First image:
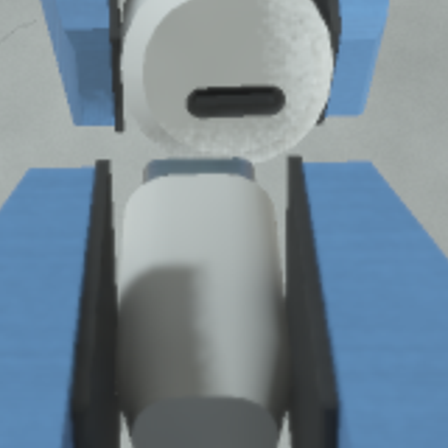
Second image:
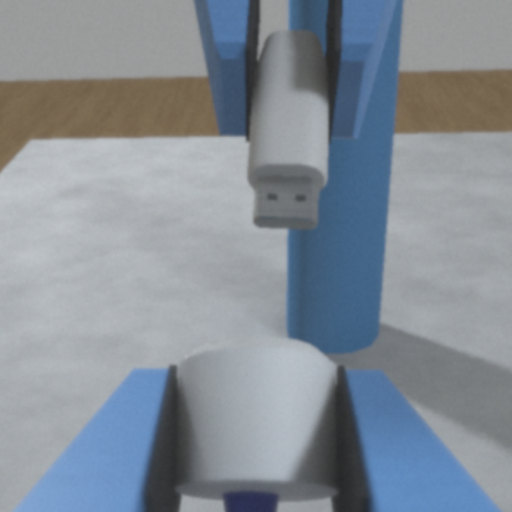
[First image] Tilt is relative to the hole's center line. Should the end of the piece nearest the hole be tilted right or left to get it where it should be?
left

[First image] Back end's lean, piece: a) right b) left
b

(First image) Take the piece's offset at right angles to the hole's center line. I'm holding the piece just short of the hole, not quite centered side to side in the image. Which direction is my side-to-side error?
Leftward.

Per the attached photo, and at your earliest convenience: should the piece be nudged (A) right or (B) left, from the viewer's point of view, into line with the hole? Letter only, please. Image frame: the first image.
A

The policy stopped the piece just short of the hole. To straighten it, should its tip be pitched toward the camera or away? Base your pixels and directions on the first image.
Its tip should be pitched away from the camera.

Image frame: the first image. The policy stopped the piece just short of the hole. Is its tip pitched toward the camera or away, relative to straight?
Its tip is pitched toward the camera.
